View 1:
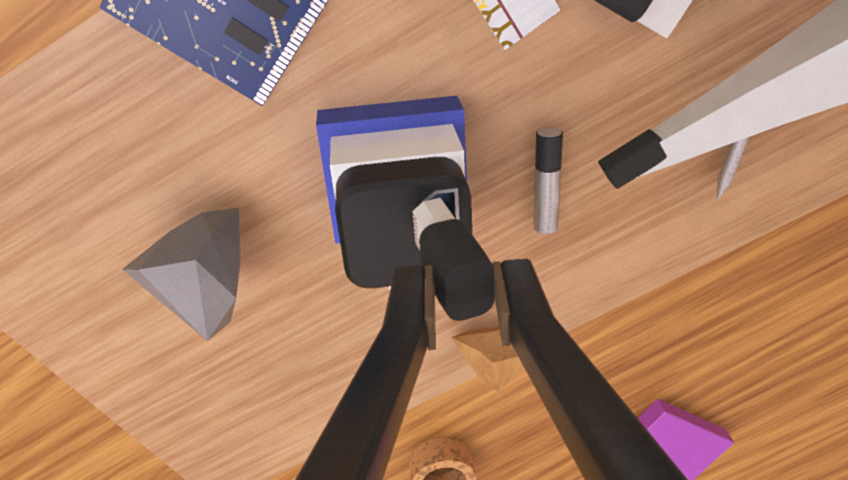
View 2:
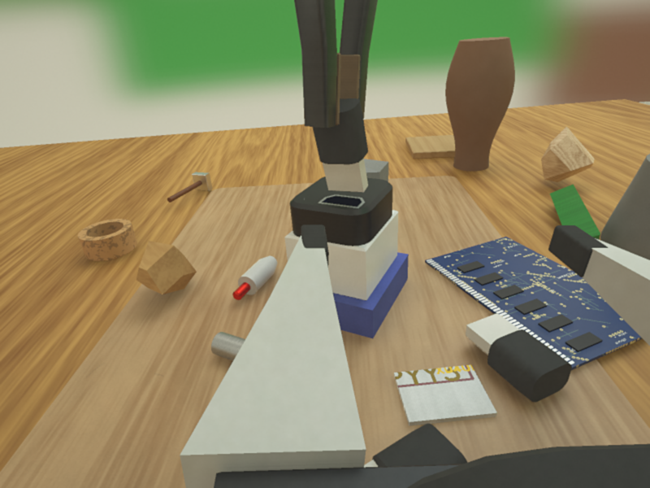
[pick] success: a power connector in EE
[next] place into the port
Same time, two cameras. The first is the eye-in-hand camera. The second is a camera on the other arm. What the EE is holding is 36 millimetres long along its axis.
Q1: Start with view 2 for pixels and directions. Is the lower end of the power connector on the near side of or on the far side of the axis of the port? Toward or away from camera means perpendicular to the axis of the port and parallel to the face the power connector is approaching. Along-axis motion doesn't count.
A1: far side
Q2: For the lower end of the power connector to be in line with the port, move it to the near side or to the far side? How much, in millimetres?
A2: 4.0 mm to the near side
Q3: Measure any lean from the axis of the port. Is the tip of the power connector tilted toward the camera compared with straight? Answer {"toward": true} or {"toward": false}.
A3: {"toward": false}
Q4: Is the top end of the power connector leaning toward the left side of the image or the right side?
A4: Left side
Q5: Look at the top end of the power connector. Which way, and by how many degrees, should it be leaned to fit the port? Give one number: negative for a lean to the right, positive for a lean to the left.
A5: -8°
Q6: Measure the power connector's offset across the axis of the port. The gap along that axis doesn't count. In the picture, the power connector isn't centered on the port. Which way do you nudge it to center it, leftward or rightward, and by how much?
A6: Leftward, 3.1 mm
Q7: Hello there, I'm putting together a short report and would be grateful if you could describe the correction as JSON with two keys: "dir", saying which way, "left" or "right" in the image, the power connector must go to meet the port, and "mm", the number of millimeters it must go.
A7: {"dir": "left", "mm": 3.1}
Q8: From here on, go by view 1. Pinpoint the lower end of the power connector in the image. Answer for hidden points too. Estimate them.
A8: [427, 223]
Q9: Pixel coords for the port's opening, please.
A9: [441, 217]
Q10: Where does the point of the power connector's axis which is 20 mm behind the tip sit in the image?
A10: [449, 258]
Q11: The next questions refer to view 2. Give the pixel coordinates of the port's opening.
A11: [343, 200]
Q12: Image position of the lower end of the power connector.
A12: [349, 186]
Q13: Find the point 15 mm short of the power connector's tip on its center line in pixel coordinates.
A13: [343, 155]
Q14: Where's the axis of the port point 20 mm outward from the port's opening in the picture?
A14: [341, 156]
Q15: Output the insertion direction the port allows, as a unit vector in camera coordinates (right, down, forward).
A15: [0.07, 0.88, 0.47]
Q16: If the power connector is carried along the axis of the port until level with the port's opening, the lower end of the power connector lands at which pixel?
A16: [350, 197]
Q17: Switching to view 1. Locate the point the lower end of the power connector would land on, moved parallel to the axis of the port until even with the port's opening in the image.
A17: [425, 215]
